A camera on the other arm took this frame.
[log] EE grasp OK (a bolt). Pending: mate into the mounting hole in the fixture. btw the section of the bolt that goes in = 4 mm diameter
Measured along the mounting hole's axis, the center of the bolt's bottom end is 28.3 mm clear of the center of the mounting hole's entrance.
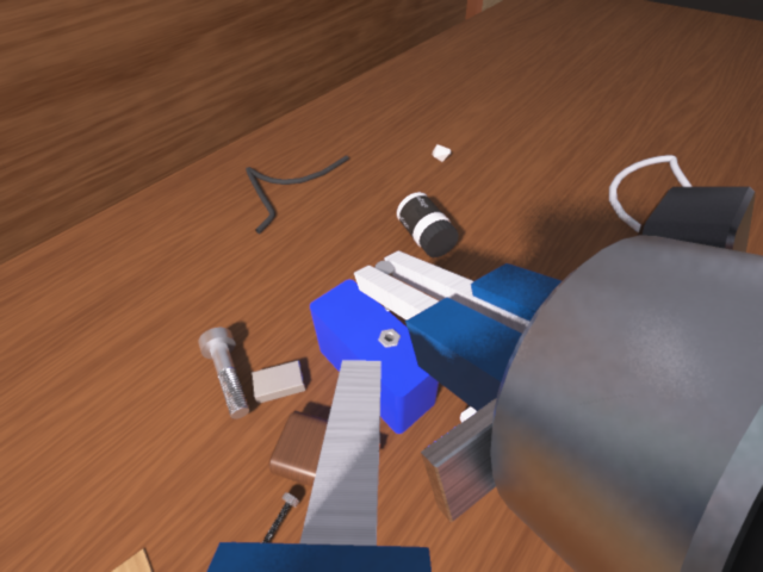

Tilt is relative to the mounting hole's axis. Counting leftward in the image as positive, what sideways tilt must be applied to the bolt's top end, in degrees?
-3°
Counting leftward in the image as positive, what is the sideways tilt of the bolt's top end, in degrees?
3°
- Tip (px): (388, 307)
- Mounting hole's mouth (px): (389, 337)
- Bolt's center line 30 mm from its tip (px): (384, 271)
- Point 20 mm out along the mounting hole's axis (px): (389, 317)
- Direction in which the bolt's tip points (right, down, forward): [0.07, 0.63, 0.77]
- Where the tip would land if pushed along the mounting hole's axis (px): (388, 337)
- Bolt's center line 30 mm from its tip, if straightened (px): (387, 270)
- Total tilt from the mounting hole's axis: 3 deg
